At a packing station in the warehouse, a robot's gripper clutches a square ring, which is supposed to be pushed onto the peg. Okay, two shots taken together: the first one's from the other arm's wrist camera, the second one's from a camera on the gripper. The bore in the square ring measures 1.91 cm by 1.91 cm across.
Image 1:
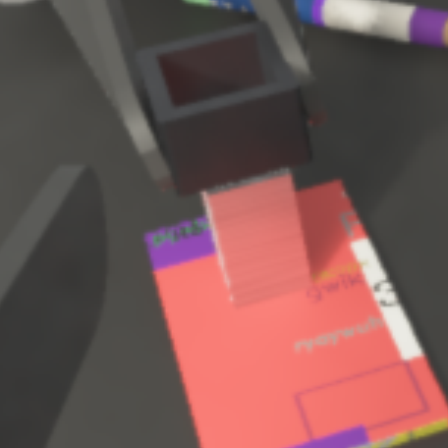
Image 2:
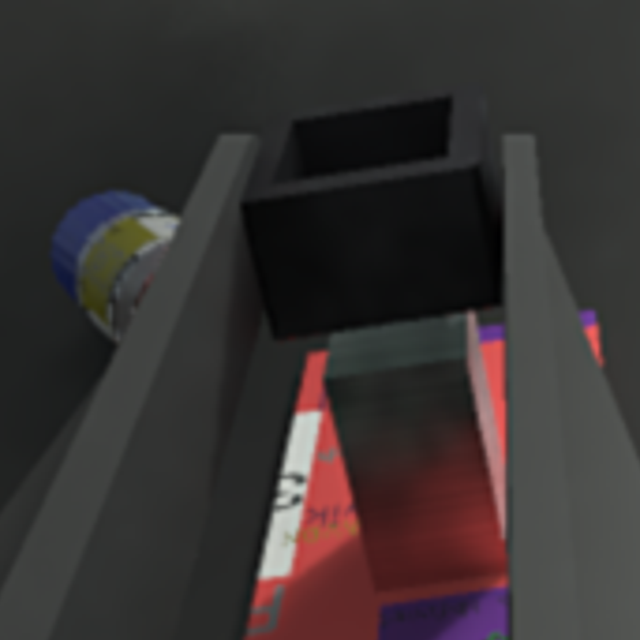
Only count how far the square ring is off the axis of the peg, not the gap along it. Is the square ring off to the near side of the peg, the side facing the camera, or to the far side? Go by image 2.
far
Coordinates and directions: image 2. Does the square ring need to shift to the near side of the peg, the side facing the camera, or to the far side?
near
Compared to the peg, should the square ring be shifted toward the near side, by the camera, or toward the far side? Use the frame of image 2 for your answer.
Toward the near side, 2.2 mm.
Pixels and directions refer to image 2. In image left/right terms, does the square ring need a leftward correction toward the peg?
Yes
